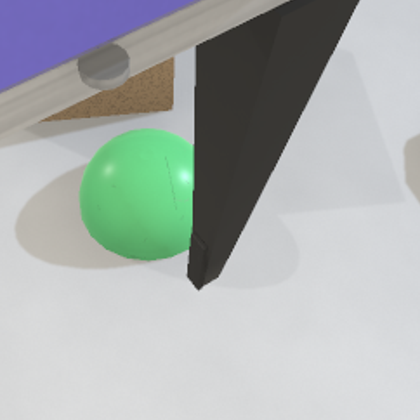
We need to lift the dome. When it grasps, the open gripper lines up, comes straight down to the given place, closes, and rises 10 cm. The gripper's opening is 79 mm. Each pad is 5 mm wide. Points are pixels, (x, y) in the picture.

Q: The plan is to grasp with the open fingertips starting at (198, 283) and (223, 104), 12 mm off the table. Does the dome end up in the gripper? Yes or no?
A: No
